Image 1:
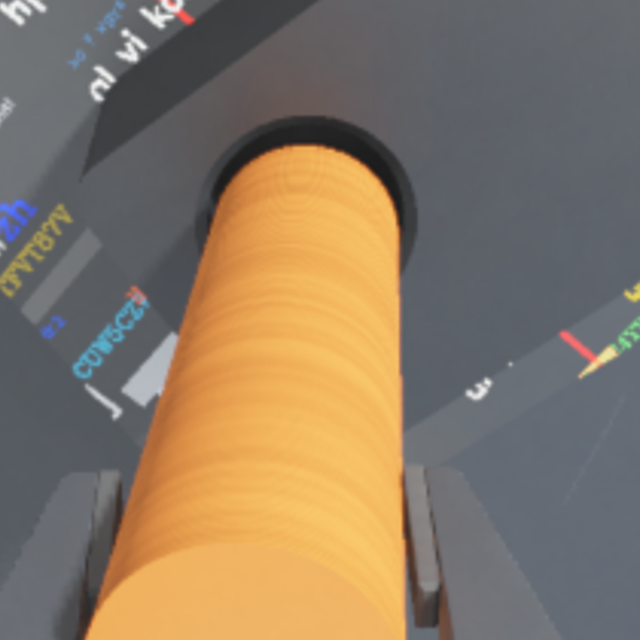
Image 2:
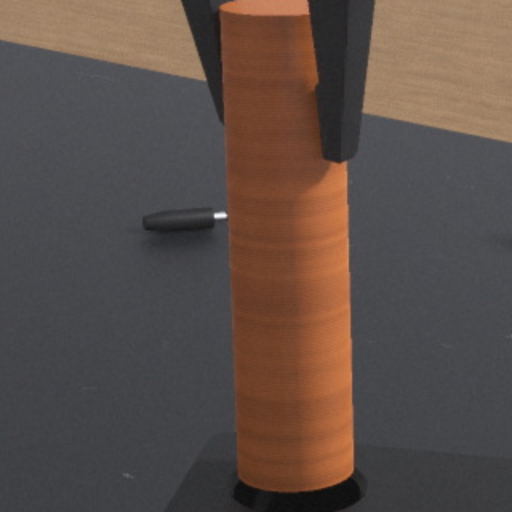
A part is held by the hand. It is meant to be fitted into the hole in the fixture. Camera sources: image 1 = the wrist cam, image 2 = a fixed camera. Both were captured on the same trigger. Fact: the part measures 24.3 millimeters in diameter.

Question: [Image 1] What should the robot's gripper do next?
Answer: Tilt the part's tail end 5° right, pivoting on its tip. Then guide it straight in.
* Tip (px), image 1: (305, 236)
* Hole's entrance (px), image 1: (306, 225)
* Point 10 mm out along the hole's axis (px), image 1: (309, 251)
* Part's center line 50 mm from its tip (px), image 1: (282, 399)
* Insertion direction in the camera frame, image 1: [-0.01, -0.47, 0.88]
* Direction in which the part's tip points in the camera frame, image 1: [0.08, -0.47, 0.88]
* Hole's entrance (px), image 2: (297, 484)
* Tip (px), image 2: (296, 469)
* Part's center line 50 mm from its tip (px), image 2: (288, 242)
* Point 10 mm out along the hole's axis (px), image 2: (299, 441)
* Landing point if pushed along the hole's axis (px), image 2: (295, 484)
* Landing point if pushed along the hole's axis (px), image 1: (303, 227)
